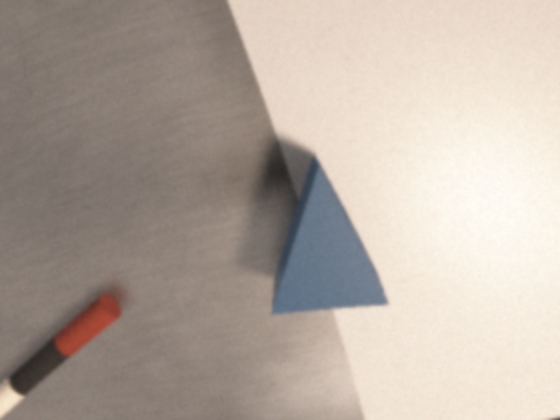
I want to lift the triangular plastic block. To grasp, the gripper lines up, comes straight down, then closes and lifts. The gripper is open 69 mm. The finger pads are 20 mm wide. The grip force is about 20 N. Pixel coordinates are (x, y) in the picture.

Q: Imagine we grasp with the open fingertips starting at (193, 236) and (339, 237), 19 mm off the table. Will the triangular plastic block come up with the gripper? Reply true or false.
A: false
